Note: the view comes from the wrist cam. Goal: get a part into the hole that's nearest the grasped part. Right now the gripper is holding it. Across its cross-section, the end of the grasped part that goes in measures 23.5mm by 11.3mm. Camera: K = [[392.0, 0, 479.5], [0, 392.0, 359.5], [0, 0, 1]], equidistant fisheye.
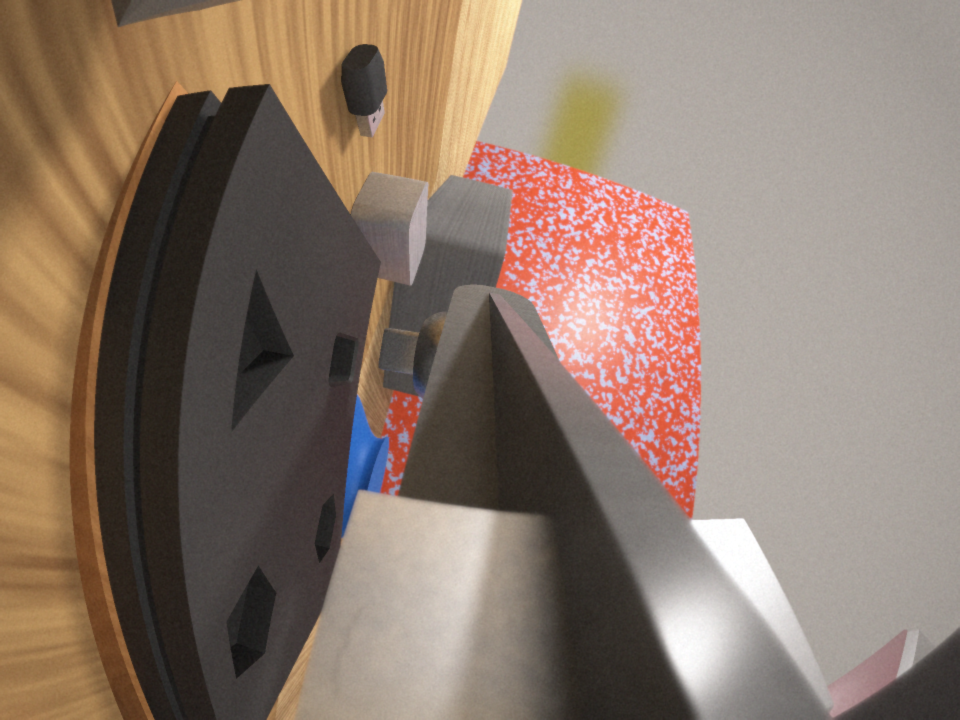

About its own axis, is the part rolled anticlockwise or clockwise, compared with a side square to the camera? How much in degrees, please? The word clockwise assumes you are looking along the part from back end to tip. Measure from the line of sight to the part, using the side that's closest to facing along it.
2° clockwise

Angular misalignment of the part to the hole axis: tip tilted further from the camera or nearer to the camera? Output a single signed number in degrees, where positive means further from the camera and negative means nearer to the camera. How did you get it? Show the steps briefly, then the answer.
If it were straight, the part would be seen about 80° from end-on
It's seen about 79° from end-on
Its back end leans 80 - 79 = 1° nearer to the camera, so its tip points further from the camera
=> 1

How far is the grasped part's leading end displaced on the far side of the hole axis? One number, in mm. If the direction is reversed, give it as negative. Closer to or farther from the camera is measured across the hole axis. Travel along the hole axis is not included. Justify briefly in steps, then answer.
Tip at x=388, y=350, hole at x=345, y=360
Gap along the axis ≈ 12.0 mm
Pushed straight in, it lands at x=349, y=343
Its miss has a component of 1.5 px further from the camera
Scale that way ≈ 0.89 px/mm
Offset = 1.5 / 0.89 = 1.7 mm
=> 1.7

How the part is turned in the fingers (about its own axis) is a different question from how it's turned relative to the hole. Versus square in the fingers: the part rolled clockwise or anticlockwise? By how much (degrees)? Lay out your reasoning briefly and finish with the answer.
Across its tip, its midline runs from x=385, y=368 to x=391, y=332
Square in the fingers, that would run from x=387, y=366 to x=389, y=333
So it's rolled about 29° clockwise
=> 29° clockwise

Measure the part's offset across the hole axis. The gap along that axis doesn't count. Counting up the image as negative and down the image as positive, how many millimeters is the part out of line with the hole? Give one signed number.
-5.0 mm

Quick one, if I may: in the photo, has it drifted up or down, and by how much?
Up, 5.0 mm

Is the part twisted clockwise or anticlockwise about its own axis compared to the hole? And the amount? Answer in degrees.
0°
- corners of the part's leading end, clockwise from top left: x=384, y=327, x=397, y=335, x=391, y=369, x=377, y=367
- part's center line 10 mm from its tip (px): x=421, y=355
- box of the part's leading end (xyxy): [377, 327, 397, 369]
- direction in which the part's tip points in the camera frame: [-0.99, -0.16, -0.05]
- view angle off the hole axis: 74°
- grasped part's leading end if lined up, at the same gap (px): x=384, y=367
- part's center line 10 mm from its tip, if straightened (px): x=421, y=355
